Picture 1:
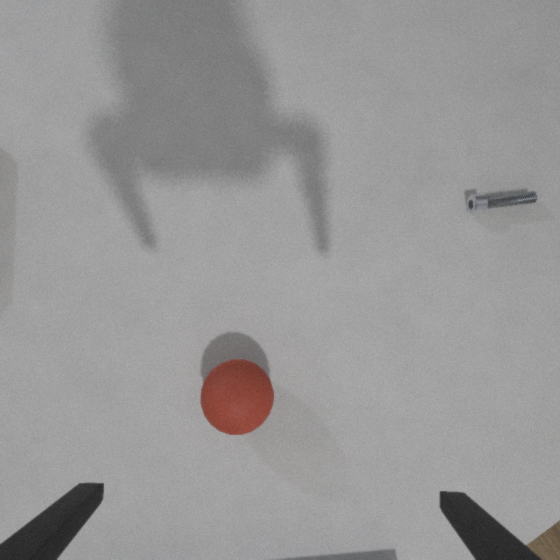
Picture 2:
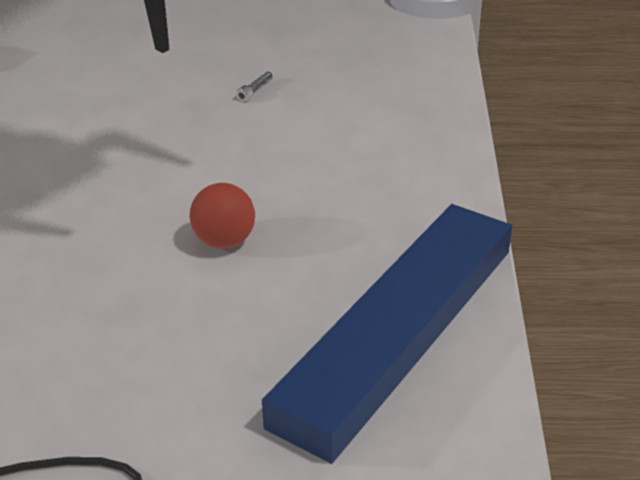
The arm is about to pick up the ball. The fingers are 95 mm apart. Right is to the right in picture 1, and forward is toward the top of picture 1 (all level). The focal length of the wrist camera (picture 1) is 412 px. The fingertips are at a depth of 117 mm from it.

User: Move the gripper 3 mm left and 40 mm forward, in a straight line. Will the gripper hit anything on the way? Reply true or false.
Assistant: false

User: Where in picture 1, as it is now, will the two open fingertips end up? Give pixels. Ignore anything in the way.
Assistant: (95, 348) and (428, 356)

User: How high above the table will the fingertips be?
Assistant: 150 mm

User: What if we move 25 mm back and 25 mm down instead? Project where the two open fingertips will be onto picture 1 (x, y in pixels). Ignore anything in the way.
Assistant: (134, 527) and (411, 533)

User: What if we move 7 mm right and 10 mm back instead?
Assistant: (128, 527) and (464, 535)
